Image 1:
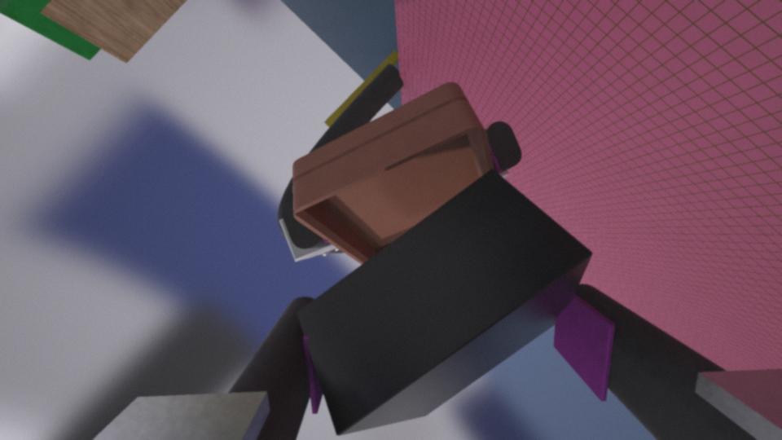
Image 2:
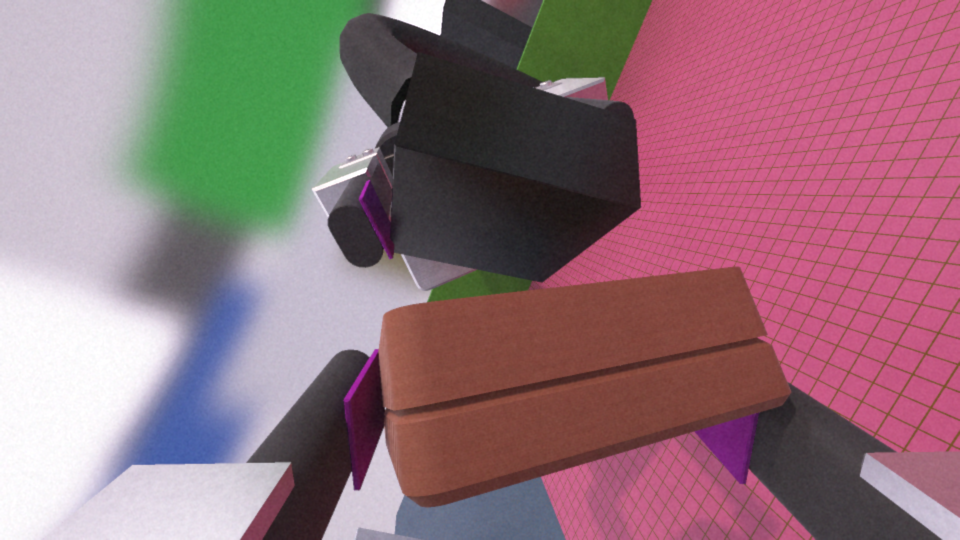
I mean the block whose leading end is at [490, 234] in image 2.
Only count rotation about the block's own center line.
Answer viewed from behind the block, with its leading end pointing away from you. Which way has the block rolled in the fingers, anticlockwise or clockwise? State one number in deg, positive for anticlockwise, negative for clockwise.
+23
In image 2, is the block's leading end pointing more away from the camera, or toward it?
toward
